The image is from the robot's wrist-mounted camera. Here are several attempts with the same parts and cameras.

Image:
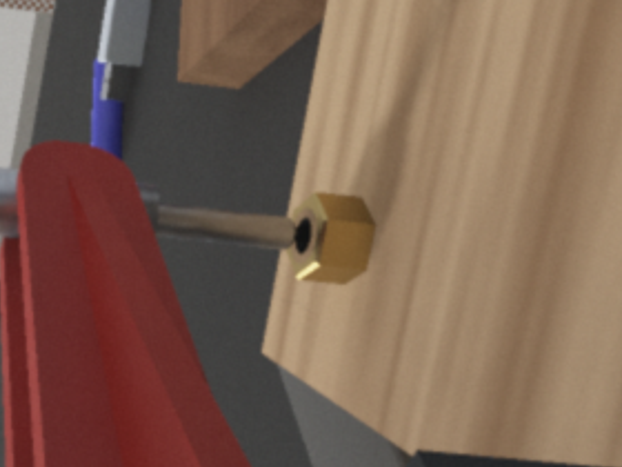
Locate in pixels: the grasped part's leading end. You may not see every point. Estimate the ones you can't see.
[291, 234]
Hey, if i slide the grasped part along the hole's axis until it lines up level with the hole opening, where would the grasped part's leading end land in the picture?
[303, 235]
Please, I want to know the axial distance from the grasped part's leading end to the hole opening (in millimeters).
1.6 mm

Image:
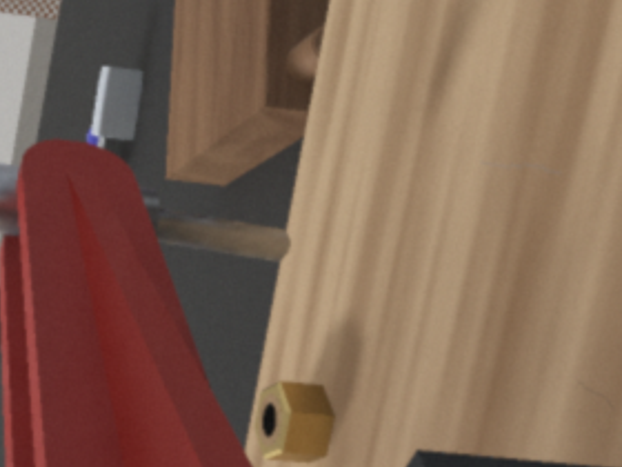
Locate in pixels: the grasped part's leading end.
[285, 246]
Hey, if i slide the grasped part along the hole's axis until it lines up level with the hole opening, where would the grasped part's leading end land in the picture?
[320, 250]
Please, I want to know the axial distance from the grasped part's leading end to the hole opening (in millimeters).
4.6 mm

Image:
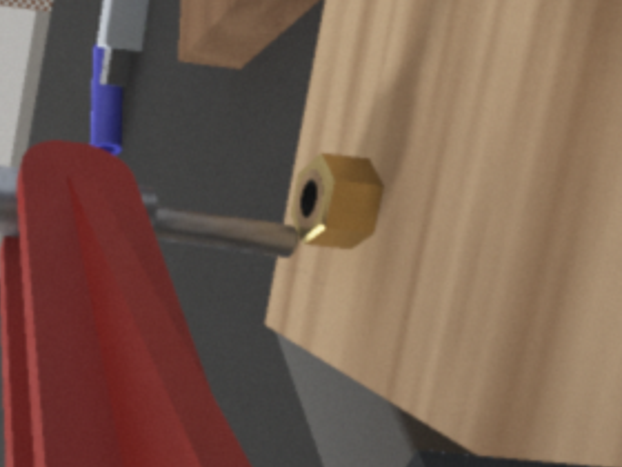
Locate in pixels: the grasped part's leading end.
[294, 242]
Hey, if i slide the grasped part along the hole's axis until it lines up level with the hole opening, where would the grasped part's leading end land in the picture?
[296, 242]
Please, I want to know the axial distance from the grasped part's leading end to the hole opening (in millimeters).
0.3 mm

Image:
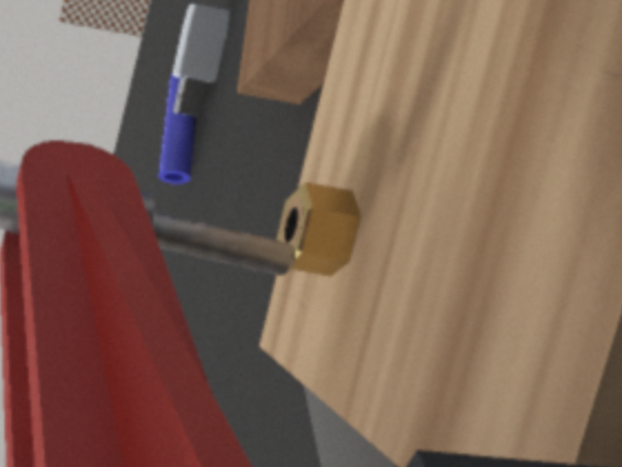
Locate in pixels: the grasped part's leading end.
[290, 260]
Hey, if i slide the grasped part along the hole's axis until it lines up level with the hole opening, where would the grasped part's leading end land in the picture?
[299, 262]
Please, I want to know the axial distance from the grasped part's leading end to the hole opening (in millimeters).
1.0 mm
